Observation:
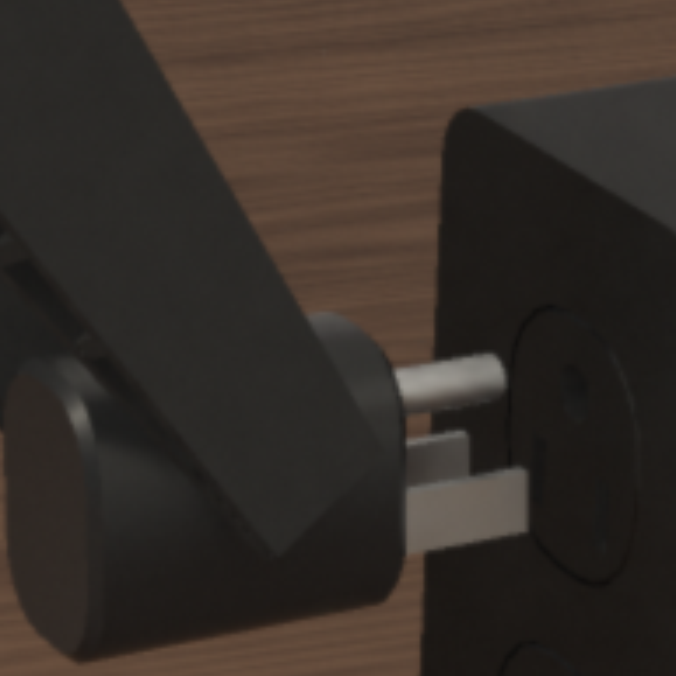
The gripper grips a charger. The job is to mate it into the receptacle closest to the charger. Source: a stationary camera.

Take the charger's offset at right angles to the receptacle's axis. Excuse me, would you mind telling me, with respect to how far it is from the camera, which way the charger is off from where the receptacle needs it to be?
Too near the camera

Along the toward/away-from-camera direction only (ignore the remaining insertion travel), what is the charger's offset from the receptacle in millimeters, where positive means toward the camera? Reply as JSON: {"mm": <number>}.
{"mm": 2.2}

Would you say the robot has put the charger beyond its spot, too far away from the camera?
No

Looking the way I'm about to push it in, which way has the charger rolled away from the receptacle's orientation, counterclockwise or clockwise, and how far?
Counterclockwise, 5°.

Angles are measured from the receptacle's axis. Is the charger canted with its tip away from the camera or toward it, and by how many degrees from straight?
Tip toward the camera, 2°

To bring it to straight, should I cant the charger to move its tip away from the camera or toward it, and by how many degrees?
Tip away from the camera, 2°

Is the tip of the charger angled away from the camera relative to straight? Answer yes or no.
no

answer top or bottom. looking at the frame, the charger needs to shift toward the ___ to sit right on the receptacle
bottom

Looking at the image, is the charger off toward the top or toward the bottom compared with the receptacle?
It's off toward the top of the image.

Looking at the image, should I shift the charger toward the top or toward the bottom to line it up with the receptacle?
Shift it toward the bottom of the image.
